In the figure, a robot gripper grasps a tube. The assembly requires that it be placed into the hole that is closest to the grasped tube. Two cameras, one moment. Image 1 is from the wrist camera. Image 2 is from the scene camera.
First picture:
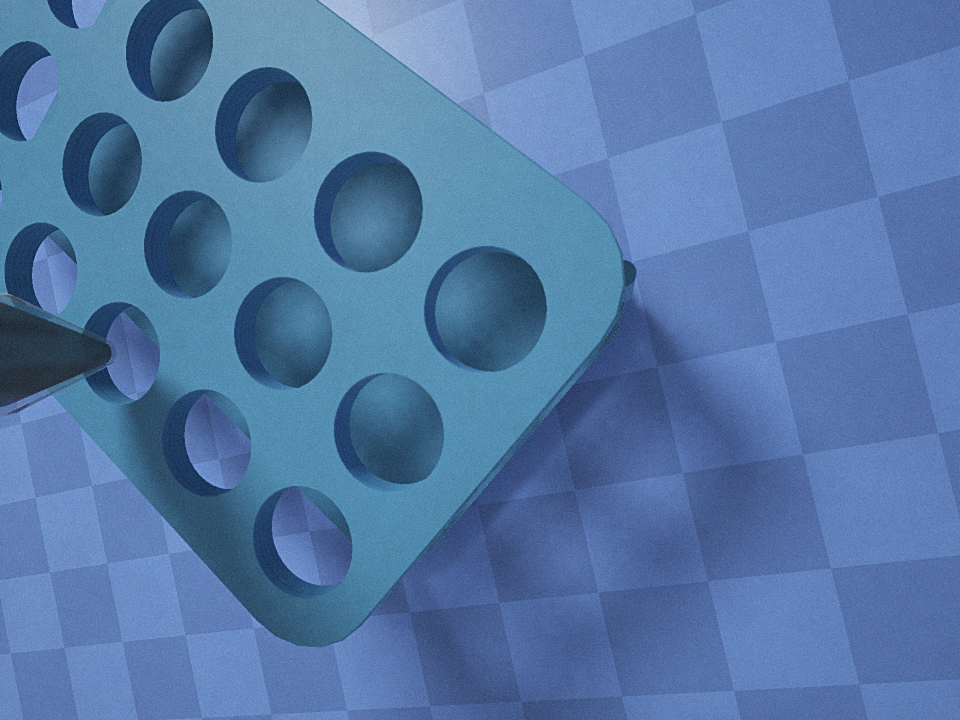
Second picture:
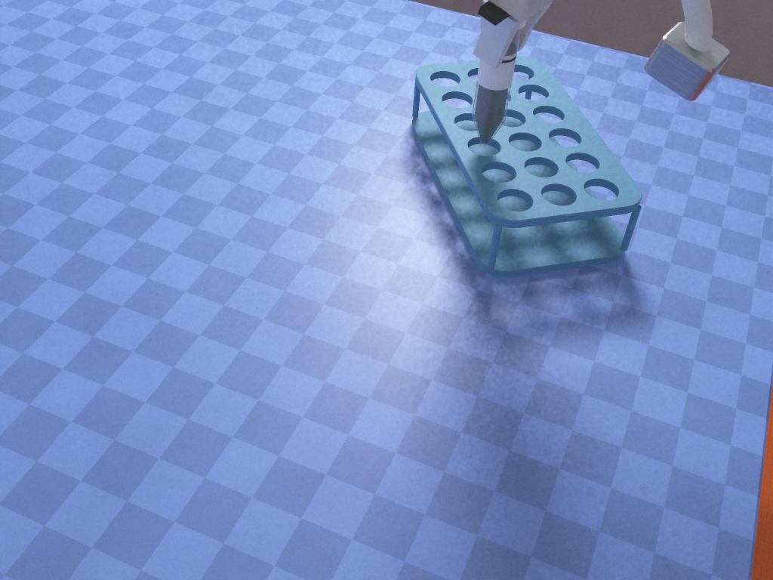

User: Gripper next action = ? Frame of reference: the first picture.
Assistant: It's lined up and straight, so guide it straight in.
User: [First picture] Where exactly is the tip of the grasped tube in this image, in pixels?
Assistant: (106, 353)
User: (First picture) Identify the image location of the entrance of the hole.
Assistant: (118, 353)
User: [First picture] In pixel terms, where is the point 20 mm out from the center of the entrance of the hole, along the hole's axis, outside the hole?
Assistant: (21, 354)
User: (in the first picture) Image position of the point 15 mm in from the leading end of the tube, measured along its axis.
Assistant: (33, 354)
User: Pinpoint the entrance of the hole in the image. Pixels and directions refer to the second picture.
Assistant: (484, 146)
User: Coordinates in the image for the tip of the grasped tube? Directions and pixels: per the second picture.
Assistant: (484, 142)
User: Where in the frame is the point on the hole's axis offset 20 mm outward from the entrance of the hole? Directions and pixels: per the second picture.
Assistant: (488, 121)
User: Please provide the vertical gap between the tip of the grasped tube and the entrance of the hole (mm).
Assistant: 2.9
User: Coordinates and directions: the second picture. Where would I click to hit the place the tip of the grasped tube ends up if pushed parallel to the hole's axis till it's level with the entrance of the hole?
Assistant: (484, 146)
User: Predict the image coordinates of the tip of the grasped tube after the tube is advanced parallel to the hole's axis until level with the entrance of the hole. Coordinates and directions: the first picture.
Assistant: (118, 352)
